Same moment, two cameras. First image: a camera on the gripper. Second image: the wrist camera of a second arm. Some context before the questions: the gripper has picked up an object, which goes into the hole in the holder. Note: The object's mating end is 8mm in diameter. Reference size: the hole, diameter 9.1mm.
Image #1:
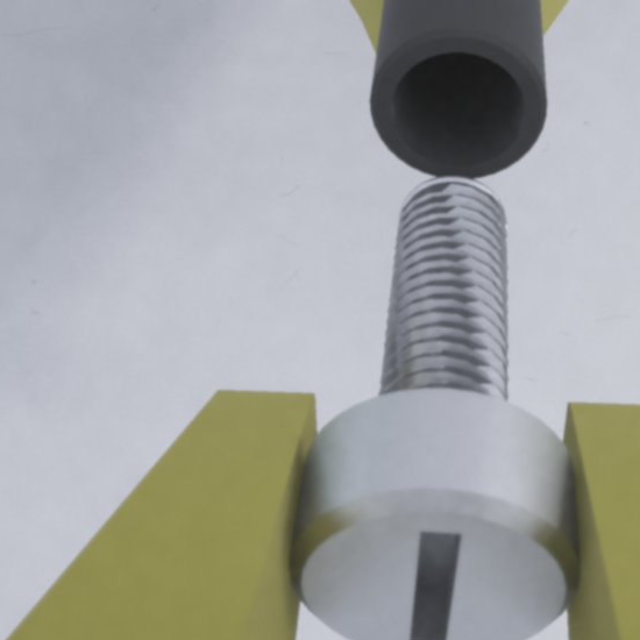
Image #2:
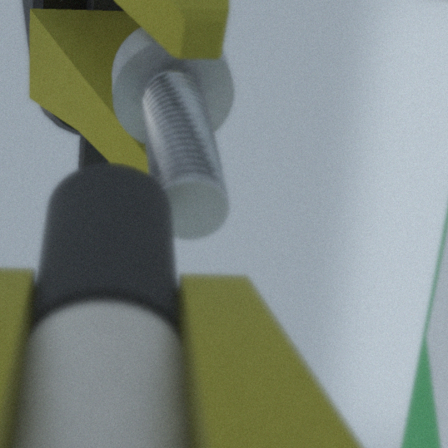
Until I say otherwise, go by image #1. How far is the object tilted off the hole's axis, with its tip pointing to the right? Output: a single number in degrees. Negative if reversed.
0
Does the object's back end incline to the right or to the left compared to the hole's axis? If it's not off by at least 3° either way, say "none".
none
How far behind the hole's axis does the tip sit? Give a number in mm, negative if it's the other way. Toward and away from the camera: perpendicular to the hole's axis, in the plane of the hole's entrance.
+8.2
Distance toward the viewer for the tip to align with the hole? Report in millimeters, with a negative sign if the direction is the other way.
+8.2
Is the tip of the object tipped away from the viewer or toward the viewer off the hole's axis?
Away
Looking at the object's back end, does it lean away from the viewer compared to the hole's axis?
No
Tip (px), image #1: x=453, y=217
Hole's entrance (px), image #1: x=458, y=111
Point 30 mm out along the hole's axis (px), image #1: x=445, y=460
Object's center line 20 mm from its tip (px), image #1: x=442, y=423
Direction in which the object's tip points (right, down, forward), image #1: [0.01, -0.69, 0.72]
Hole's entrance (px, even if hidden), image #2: x=109, y=213
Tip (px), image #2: x=191, y=211
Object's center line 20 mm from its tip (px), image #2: x=176, y=113
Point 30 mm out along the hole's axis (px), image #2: x=113, y=78
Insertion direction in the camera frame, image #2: [0.00, 0.61, -0.79]
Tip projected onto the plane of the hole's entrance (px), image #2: x=192, y=219
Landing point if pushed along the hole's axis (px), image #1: x=453, y=205
